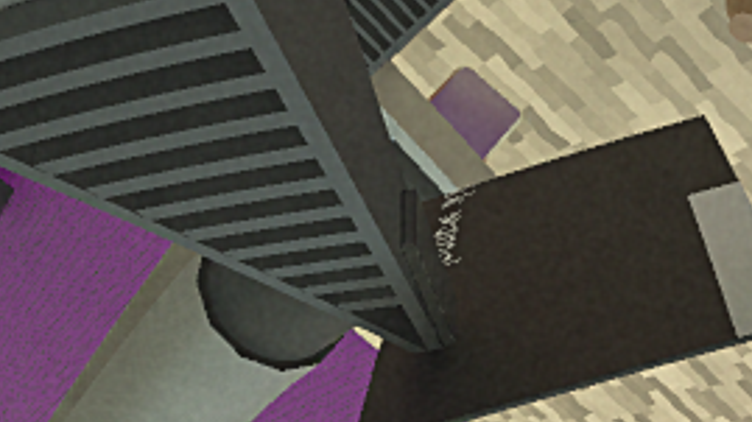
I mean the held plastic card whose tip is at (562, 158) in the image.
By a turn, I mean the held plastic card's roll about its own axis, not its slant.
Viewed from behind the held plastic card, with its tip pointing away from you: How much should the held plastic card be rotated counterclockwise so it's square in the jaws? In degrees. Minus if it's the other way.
-12

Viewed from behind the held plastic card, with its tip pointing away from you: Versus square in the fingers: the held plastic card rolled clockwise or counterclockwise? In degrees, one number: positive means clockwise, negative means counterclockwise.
-12

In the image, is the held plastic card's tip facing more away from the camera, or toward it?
away

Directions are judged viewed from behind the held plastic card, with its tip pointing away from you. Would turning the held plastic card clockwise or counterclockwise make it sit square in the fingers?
clockwise
